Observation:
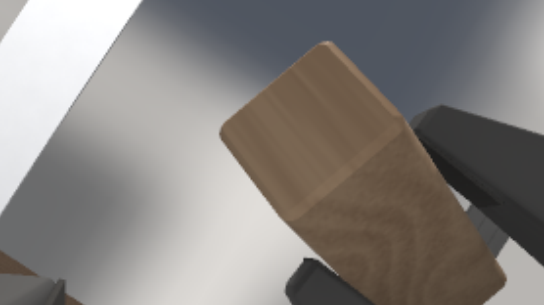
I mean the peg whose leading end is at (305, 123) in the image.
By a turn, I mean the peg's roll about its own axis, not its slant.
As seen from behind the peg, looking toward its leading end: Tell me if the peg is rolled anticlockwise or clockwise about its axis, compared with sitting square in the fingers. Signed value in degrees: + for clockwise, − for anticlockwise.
-15
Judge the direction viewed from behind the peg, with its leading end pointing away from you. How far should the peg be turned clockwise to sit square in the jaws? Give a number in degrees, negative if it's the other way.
15
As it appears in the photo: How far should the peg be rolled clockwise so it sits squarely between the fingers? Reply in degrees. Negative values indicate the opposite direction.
-15
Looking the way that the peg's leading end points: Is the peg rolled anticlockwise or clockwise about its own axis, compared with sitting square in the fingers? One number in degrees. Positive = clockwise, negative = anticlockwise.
-15
